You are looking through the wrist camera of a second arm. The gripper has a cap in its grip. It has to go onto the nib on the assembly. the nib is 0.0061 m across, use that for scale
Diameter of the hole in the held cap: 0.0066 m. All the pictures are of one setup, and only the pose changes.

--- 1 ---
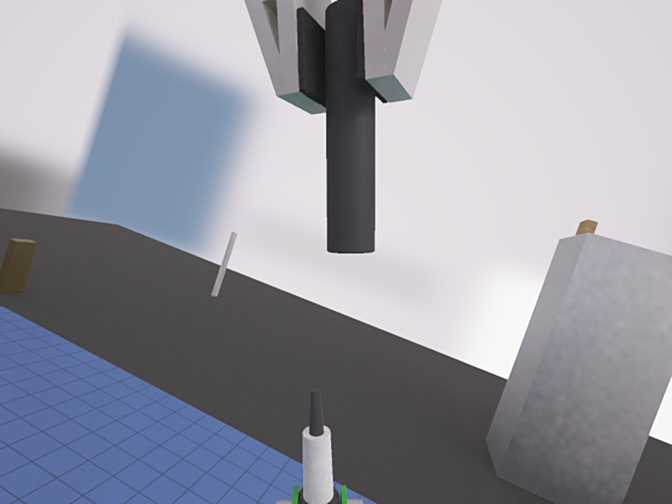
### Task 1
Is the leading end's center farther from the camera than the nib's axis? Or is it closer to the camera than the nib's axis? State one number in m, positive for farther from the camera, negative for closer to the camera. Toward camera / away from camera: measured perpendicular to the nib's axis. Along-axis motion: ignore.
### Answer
0.0043

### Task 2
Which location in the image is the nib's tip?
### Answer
x=315, y=389

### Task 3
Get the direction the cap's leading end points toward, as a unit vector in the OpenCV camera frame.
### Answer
[0.01, 1.00, 0.08]

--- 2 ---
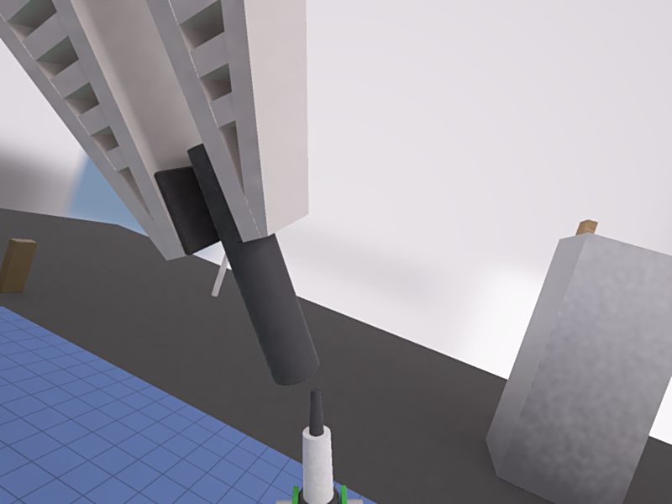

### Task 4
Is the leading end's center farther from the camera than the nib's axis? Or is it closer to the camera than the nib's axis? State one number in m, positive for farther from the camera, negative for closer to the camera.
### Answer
0.0022

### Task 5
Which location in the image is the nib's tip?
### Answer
x=315, y=389

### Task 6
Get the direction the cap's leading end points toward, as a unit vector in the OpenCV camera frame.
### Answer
[0.29, 0.93, 0.21]

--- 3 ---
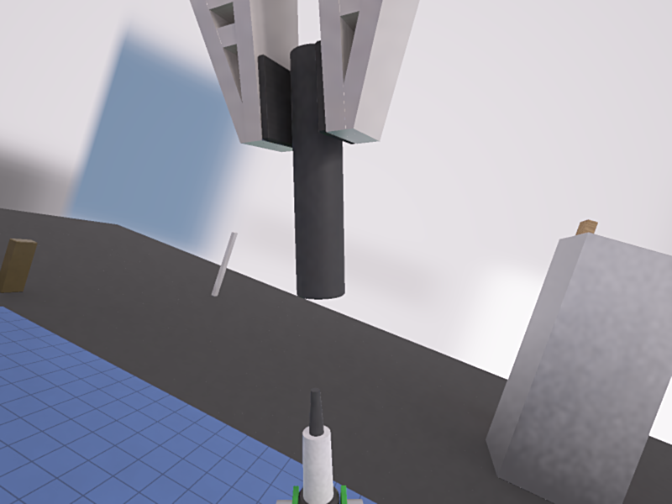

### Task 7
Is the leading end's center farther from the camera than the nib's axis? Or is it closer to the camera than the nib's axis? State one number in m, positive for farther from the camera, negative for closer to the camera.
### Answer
0.0030

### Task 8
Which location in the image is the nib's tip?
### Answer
x=315, y=389

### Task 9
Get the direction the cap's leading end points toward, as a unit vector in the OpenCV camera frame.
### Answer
[0.02, 1.00, 0.09]

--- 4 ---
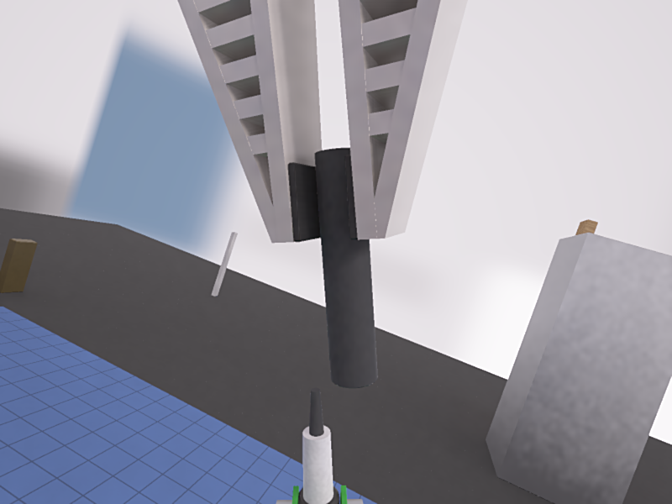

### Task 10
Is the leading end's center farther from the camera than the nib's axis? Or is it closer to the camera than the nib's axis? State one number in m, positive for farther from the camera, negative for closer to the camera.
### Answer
0.0042

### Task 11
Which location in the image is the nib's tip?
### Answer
x=315, y=389

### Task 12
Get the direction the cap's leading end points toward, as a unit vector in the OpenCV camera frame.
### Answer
[0.07, 0.99, 0.10]

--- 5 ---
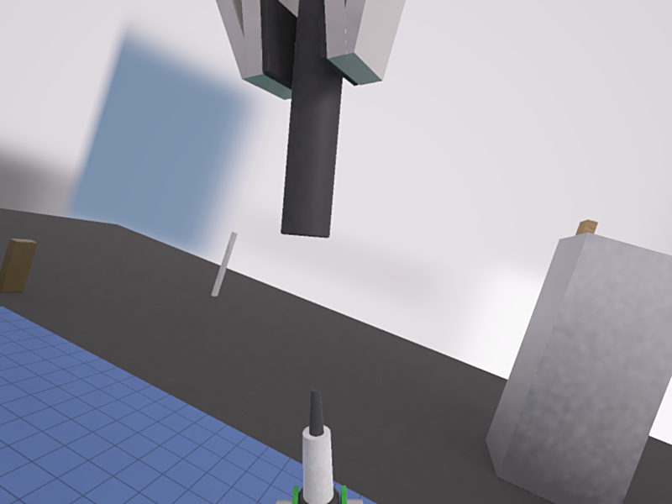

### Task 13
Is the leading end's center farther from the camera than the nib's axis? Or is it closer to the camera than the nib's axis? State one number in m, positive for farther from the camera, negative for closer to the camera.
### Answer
0.0032

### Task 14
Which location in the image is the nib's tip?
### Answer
x=315, y=389

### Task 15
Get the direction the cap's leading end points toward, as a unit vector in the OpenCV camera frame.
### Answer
[-0.08, 1.00, 0.03]

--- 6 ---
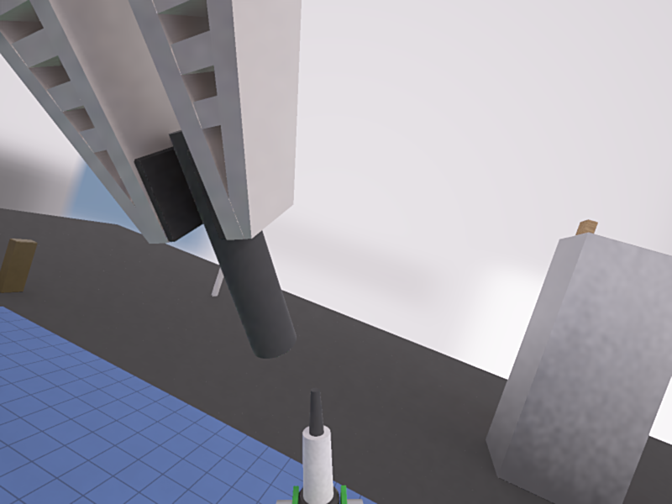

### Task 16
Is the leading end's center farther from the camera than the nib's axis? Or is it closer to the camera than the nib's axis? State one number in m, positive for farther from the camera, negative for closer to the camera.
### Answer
0.0089

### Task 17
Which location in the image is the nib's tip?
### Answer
x=315, y=389

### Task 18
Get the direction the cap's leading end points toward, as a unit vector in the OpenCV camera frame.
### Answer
[0.22, 0.89, 0.41]

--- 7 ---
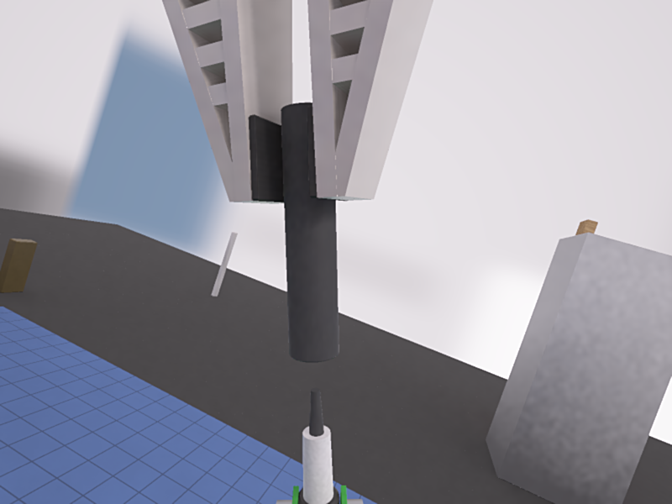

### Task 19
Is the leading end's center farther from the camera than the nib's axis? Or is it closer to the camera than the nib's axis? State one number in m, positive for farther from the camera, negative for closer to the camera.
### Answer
0.0000

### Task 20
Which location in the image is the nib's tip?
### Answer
x=315, y=389

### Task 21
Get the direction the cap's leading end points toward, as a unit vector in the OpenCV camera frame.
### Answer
[0.02, 1.00, 0.09]

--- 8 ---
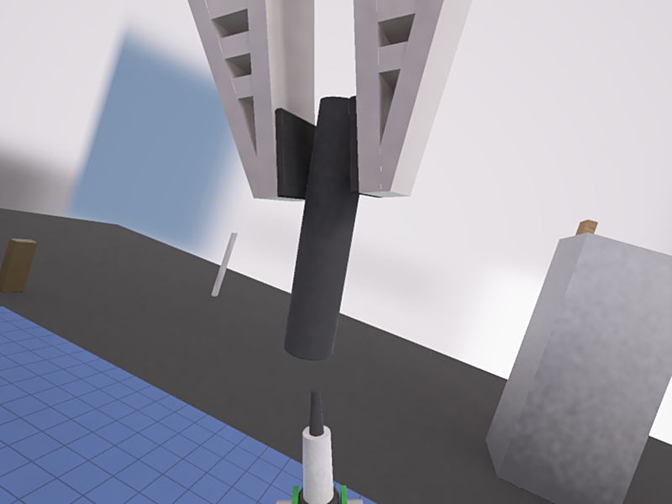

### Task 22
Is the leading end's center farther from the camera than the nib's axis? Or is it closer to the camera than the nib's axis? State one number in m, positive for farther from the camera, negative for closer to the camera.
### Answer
0.0000

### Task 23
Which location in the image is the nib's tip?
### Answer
x=315, y=389

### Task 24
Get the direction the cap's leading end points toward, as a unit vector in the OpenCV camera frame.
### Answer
[-0.16, 0.98, 0.14]
